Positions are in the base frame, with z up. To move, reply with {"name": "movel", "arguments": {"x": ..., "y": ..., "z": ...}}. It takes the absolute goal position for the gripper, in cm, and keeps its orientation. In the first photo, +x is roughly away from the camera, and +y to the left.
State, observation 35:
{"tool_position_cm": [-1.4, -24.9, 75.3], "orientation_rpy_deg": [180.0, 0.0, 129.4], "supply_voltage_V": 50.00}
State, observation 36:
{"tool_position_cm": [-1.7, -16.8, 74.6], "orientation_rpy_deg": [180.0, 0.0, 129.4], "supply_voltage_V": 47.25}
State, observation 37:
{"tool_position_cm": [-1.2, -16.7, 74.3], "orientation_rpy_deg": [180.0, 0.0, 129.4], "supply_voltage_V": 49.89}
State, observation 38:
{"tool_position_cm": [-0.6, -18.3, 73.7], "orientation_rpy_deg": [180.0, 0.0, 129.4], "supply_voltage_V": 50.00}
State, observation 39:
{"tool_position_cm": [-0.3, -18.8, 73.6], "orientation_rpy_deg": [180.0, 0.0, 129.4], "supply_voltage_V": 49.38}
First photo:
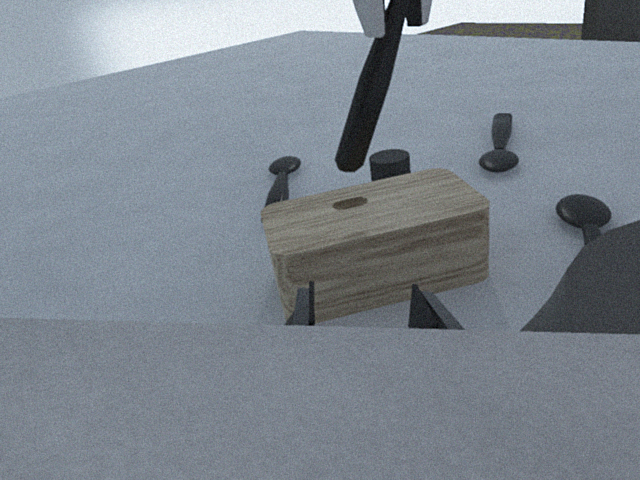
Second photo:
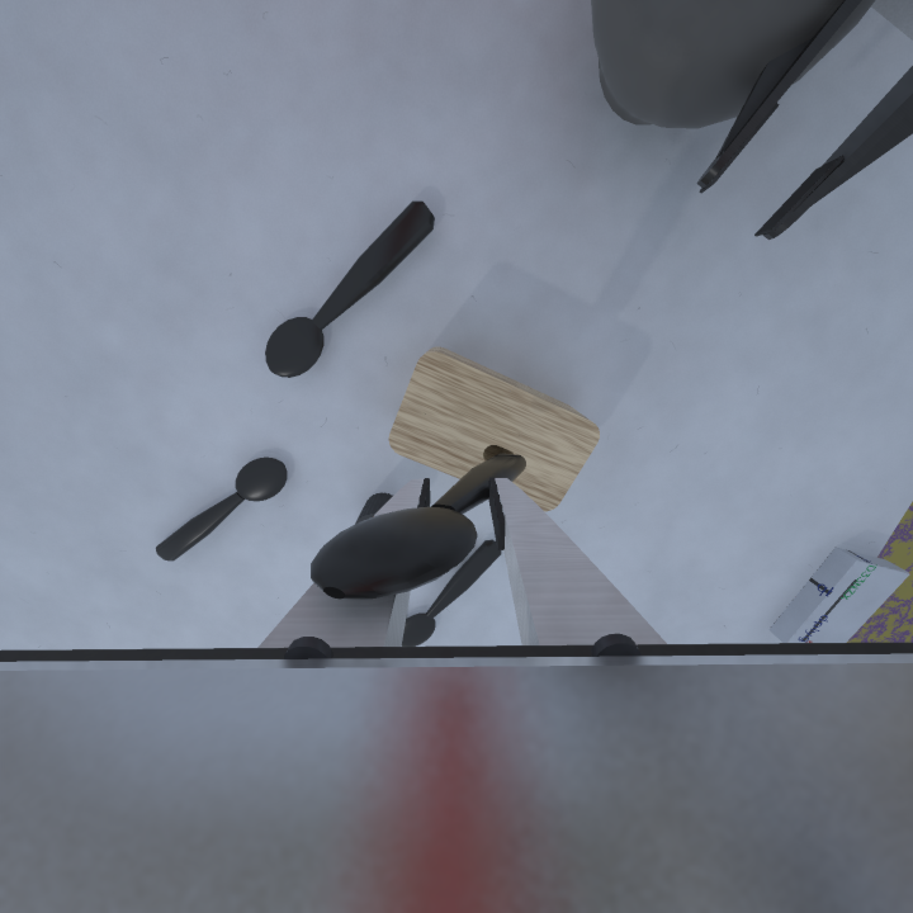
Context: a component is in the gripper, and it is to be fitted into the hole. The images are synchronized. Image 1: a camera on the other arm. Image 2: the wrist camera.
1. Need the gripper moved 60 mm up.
{"name": "movel", "arguments": {"x": -0.3, "y": -18.8, "z": 79.6}}
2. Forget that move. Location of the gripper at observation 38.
[-0.6, -18.3, 73.7]
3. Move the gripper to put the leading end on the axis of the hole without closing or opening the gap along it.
{"name": "movel", "arguments": {"x": 0.3, "y": -18.7, "z": 73.6}}
